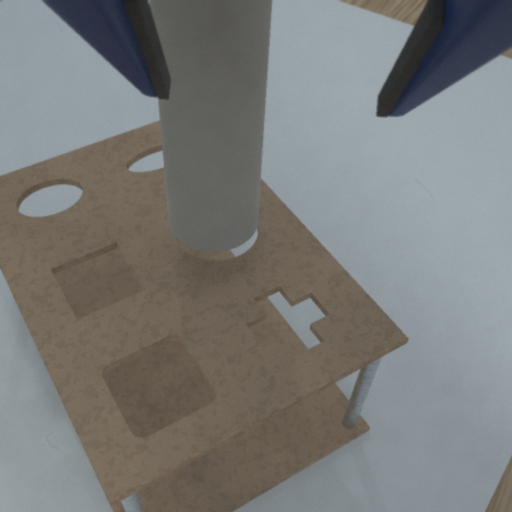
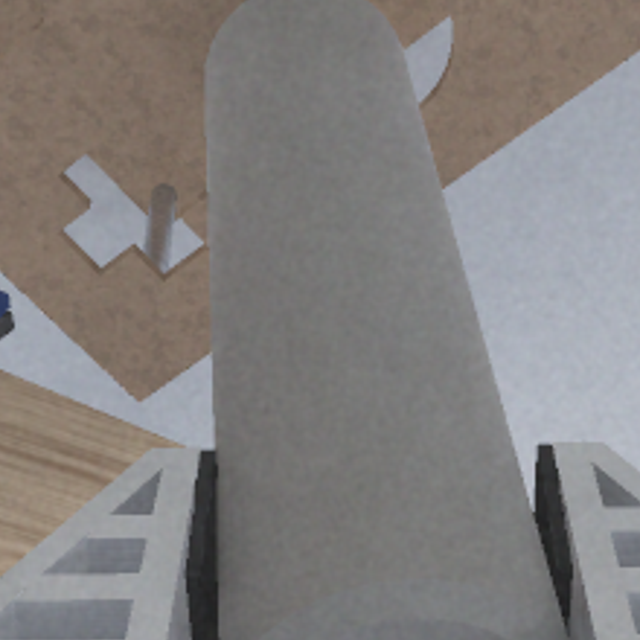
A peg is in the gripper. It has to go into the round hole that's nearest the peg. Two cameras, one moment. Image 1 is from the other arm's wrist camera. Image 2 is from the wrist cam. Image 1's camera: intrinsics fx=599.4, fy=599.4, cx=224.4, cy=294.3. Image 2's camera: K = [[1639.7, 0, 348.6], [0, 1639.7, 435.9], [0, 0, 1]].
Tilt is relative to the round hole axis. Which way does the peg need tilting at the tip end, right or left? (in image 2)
Right
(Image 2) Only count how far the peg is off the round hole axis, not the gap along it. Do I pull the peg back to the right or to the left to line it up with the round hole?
right
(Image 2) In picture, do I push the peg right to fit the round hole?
Yes
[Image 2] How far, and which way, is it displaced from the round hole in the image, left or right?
7 mm left
